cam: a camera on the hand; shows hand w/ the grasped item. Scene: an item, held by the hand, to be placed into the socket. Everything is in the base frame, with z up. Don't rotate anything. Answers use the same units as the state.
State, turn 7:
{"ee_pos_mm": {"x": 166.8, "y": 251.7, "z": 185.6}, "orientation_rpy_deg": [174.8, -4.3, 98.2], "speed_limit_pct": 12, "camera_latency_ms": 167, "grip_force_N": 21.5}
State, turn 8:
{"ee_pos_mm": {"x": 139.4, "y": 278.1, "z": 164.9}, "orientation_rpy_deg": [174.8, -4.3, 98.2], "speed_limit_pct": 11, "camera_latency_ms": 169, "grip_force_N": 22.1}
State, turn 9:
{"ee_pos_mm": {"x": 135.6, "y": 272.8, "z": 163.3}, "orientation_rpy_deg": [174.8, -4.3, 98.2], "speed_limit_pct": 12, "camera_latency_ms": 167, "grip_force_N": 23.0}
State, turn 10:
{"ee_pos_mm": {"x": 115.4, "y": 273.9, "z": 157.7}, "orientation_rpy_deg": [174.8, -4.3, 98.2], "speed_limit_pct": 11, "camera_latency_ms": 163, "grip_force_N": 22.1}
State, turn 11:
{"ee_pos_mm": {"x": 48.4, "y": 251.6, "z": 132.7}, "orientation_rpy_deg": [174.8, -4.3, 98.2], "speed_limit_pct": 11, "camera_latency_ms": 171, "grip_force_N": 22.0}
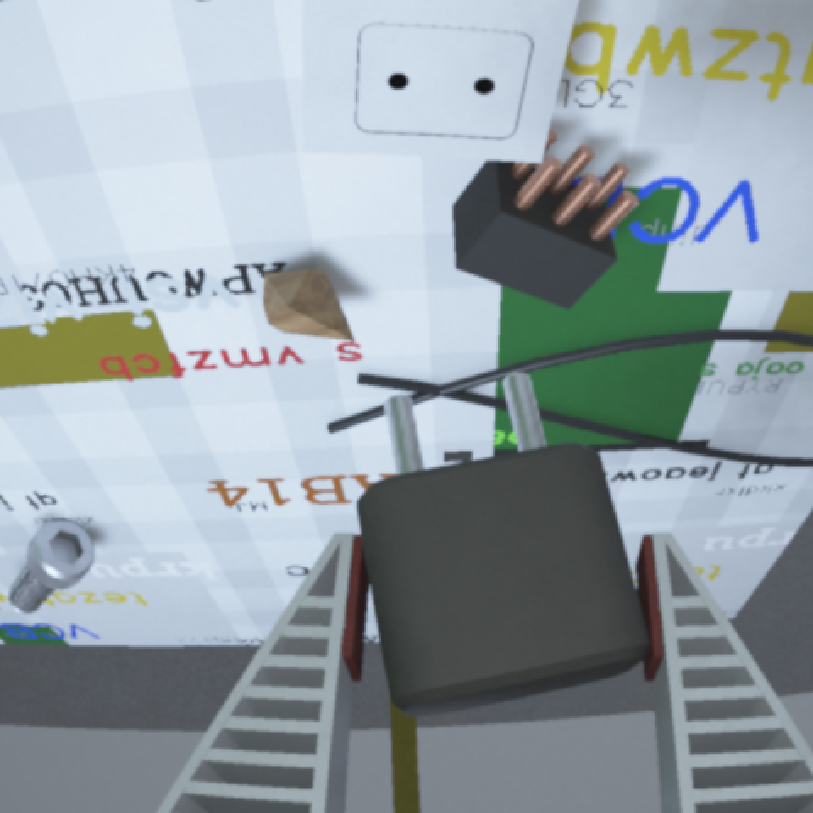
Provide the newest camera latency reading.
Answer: 171 ms
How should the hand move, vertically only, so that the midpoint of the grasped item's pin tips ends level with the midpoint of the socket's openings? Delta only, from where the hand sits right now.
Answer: {"x": 0.0, "y": 0.0, "z": -83.2}
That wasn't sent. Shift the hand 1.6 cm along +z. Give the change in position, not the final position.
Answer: {"x": 0.0, "y": 0.0, "z": 16.0}
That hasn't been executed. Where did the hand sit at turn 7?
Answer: {"x": 166.8, "y": 251.7, "z": 185.6}
